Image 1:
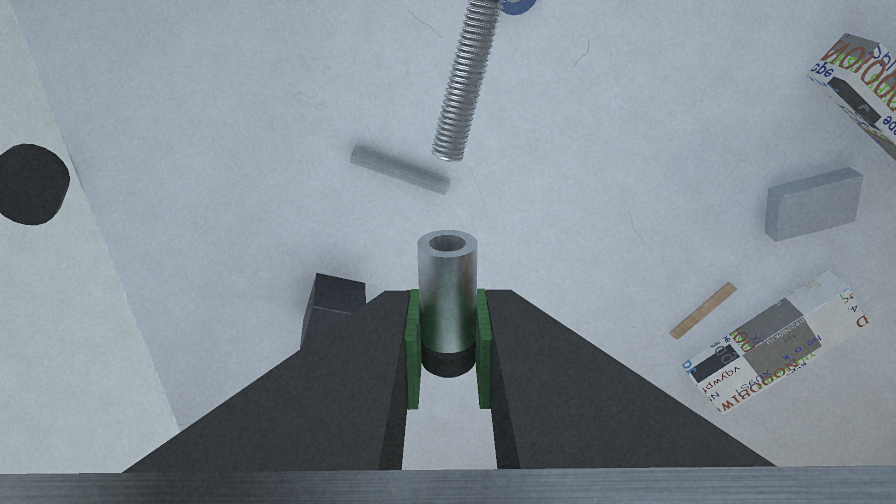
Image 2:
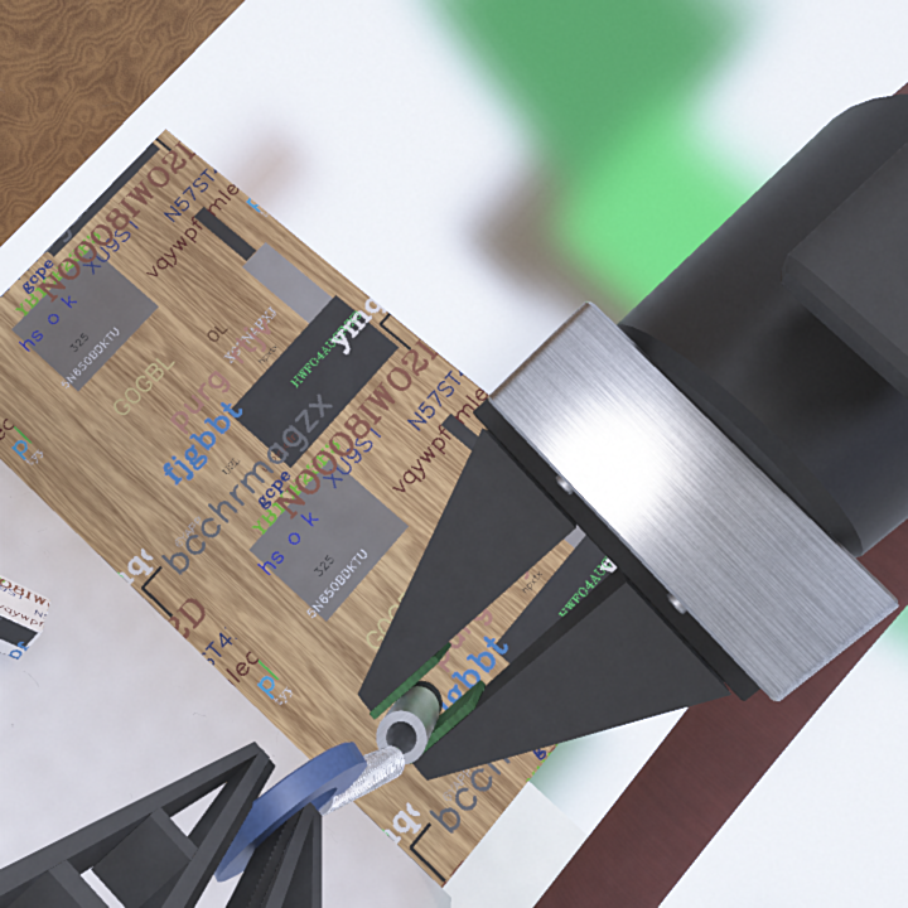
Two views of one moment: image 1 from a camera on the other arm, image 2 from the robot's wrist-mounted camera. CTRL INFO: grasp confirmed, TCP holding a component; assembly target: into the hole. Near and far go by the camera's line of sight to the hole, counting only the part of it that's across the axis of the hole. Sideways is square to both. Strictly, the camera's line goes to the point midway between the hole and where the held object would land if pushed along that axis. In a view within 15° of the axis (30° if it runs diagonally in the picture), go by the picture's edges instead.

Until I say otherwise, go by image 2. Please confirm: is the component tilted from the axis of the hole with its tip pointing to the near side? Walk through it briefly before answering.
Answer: Tip at [391, 762]
30 mm back along its center line: [316, 795]
If it were straight, that would be at [348, 838]
The difference has a component of 13.8 px to the near side
At about 6.9 px/mm, that's 13.8 / 6.9 = 2.0 mm
Its back end leans asin(2.0 / 30) = 4° that way, so its tip points to the far side
Answer: no
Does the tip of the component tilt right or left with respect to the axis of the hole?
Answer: right
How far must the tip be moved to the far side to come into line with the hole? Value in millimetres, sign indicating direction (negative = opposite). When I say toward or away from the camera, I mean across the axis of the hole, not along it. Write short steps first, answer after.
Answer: Image 2: tip at [391, 762], hole at [401, 737]
Image 1: tip at [446, 156], hole at [447, 242]
Let g be the gap along the axis, d the offset away from image 2's camera, and s the offset to the right in image 2
s ≈ 0.7 mm
In image 2 it looks 4.7 mm out along the axis: 0.36 g + 0.93 d - 0.01 s = 4.7
In image 1 it looks 15.2 mm out along the axis: 0.89 g + 0.43 d - 0.14 s = 15.2
Solving: g = 18.1 mm, d = -2.0 mm
Answer: 2.0
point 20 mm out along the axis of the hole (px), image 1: [446, 141]
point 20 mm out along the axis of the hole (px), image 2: [381, 772]
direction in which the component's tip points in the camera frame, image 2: [0.28, 0.29, 0.91]
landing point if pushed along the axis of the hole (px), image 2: [408, 731]
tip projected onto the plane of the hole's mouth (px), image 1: [447, 247]
